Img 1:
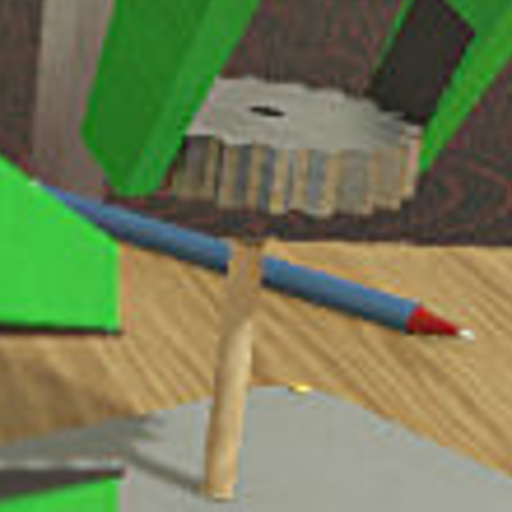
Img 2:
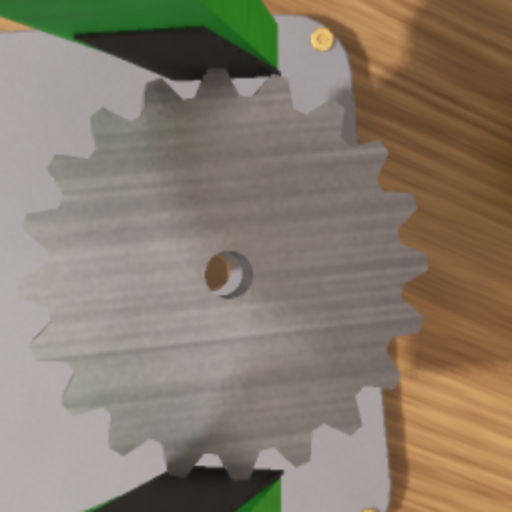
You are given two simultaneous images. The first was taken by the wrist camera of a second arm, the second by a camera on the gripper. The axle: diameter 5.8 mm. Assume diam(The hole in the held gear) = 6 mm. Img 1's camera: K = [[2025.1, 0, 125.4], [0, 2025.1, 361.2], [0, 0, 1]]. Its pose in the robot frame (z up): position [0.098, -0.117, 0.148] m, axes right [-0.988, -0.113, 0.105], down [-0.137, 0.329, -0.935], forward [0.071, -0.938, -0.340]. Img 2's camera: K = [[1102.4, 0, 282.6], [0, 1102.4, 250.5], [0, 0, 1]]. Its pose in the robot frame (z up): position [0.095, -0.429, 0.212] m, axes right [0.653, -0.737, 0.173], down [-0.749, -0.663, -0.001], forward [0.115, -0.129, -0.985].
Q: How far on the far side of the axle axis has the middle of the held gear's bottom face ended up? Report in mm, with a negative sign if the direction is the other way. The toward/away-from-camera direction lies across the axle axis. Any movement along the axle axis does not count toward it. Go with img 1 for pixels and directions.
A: 0.0
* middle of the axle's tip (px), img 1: [249, 240]
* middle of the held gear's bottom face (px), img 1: [258, 170]
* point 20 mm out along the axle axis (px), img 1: [264, 123]
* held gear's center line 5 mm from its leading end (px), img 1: [262, 141]
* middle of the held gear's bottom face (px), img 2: [219, 273]
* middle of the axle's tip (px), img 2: [210, 271]
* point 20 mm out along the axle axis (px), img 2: [227, 274]
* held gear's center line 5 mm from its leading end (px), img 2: [224, 273]
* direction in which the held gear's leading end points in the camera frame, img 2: [-0.17, 0.00, 0.99]
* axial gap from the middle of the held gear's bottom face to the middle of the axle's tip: 12.0 mm
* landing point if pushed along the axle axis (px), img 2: [210, 271]
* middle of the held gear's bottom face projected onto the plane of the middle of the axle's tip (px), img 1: [249, 240]
